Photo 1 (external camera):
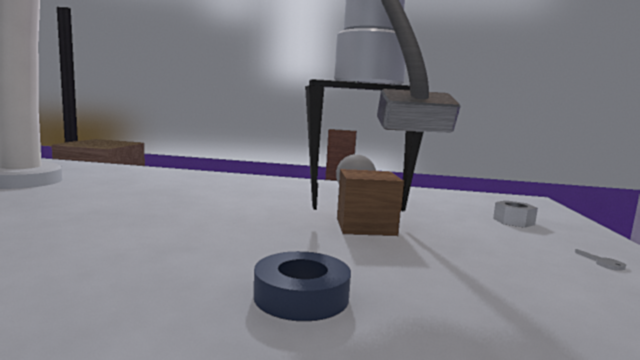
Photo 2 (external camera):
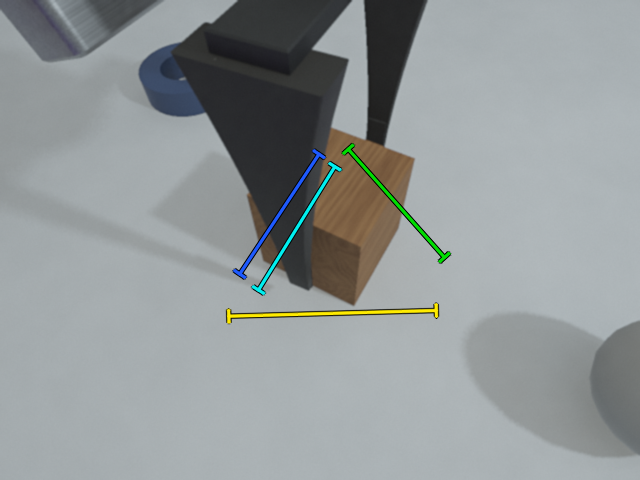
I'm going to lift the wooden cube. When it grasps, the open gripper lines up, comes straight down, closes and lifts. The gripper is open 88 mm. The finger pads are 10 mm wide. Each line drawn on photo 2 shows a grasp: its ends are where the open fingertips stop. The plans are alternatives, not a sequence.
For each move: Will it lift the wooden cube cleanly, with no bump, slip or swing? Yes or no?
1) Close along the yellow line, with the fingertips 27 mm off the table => No
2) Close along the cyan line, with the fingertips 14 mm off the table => Yes
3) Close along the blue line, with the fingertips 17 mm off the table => Yes
